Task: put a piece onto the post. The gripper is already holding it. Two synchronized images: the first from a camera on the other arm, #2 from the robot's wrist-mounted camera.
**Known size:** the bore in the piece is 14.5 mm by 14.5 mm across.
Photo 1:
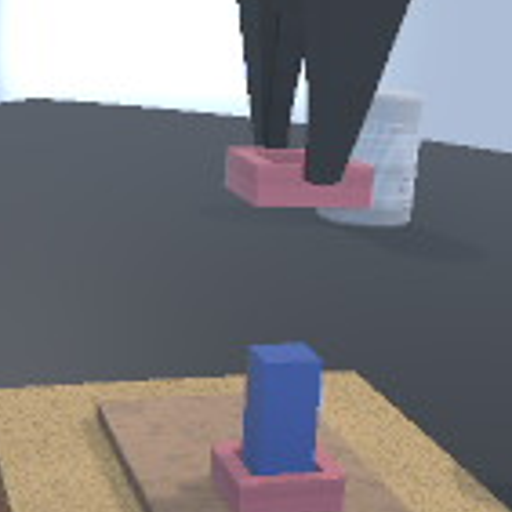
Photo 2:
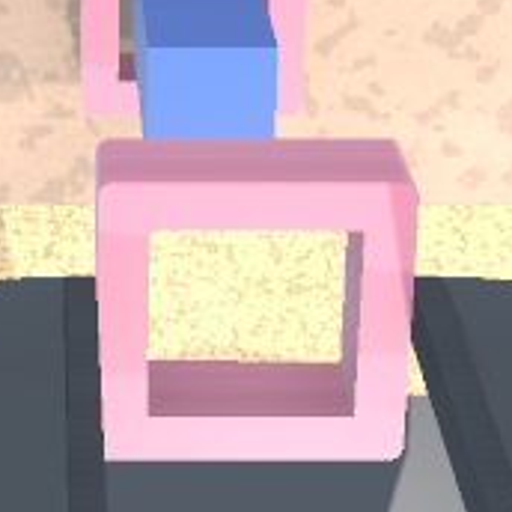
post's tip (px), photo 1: (284, 352)
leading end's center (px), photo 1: (295, 196)
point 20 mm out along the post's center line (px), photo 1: (293, 249)
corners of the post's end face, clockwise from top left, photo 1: (248, 345), (303, 343), (322, 360), (265, 362)
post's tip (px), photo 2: (211, 106)
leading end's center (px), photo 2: (244, 272)
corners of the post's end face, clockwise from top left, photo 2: (147, 46), (278, 46), (273, 165), (145, 165)
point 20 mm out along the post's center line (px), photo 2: (231, 214)
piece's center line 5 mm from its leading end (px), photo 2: (250, 307)
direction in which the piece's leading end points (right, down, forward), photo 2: [0.00, -0.32, 0.95]
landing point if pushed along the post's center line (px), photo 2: (211, 102)
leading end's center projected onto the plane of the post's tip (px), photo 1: (282, 352)
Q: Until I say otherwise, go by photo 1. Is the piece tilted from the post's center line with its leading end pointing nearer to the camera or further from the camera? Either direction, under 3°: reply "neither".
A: neither
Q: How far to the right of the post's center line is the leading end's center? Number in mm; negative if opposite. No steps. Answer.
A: 0
